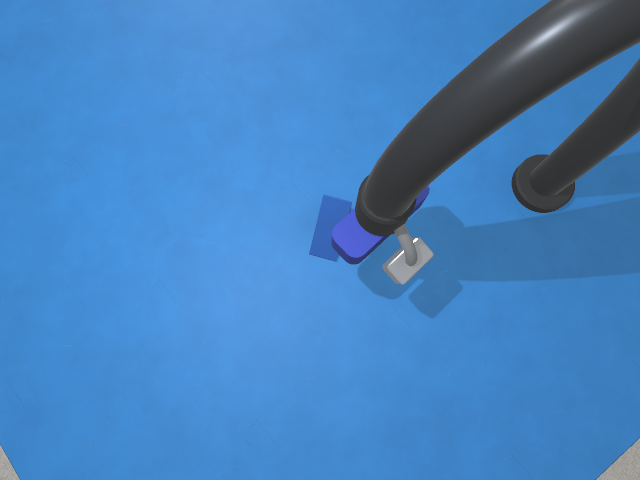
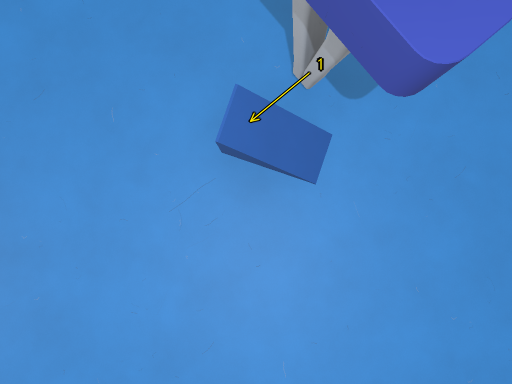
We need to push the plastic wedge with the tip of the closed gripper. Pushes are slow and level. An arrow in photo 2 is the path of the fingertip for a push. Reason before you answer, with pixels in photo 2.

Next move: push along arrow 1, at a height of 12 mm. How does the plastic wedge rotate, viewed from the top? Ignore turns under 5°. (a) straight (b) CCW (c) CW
Center of mass: [263, 135]
Path: [309, 73] to [250, 121]
Looking along the push, its line passes 16 mm right of the center of mass.
Pushing on the right turns it counterclockwise.
Answer: b
